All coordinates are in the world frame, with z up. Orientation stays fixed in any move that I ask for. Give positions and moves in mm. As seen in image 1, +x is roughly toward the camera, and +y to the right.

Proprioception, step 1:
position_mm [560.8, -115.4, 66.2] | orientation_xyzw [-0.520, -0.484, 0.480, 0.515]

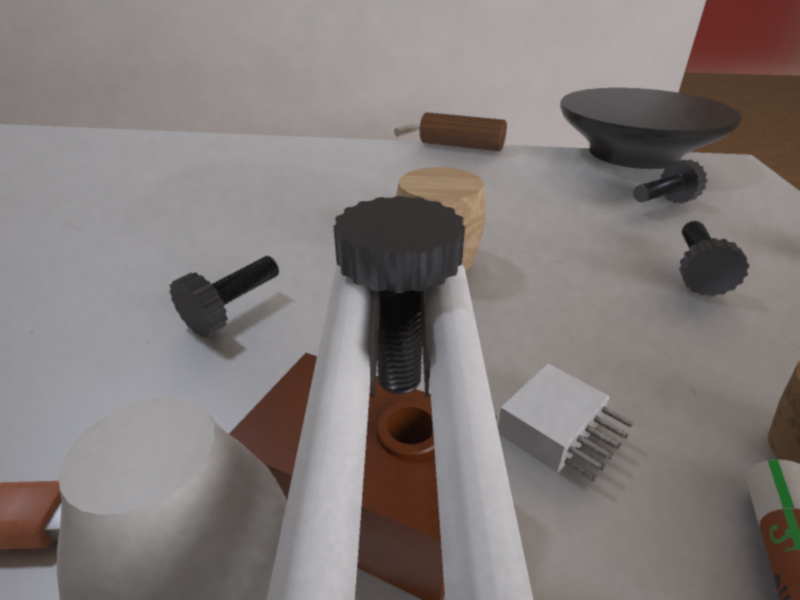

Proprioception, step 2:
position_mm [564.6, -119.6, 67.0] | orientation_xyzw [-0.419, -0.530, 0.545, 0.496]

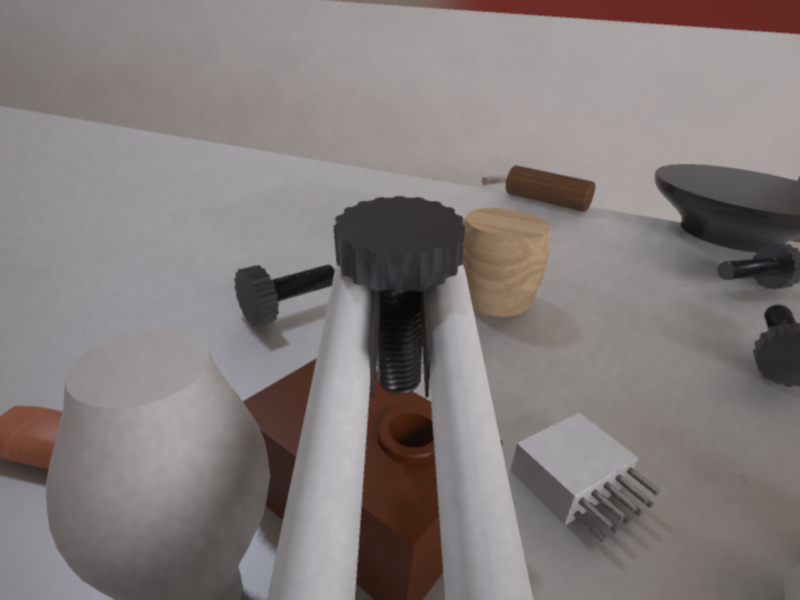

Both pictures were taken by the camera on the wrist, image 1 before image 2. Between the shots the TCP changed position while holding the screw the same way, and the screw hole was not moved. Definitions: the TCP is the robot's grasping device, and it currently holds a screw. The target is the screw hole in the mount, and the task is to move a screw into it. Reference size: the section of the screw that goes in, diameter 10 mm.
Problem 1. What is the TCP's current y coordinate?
-119.6
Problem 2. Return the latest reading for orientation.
[-0.419, -0.530, 0.545, 0.496]
